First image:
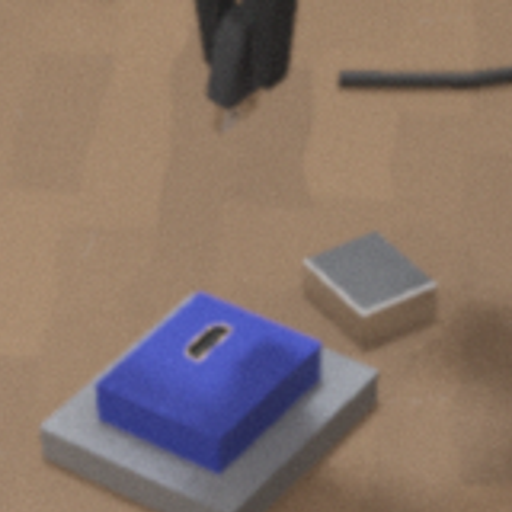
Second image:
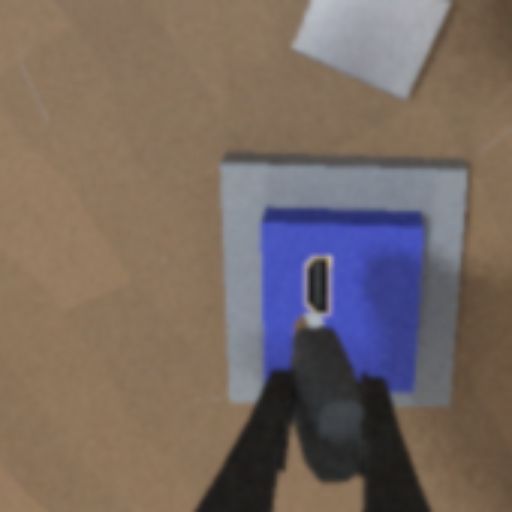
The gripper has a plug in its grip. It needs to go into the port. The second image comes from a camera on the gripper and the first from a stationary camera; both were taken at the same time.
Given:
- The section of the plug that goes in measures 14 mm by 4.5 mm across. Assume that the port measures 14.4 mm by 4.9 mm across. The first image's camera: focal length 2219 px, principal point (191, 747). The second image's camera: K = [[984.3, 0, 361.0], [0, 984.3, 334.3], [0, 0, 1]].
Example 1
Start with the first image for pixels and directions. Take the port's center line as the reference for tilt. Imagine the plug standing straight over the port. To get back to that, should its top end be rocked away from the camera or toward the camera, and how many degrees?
Away from the camera, 9 degrees.
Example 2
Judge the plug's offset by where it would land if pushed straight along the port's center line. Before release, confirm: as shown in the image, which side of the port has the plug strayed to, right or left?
Right
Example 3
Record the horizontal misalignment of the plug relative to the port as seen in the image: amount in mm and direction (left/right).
8.0 mm right
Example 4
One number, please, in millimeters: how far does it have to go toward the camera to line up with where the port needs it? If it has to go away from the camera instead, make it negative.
+10.4 mm
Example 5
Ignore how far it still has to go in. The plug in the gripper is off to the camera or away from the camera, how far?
Away from the camera, 10.4 mm.
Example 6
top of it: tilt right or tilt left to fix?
left
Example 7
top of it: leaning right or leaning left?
right
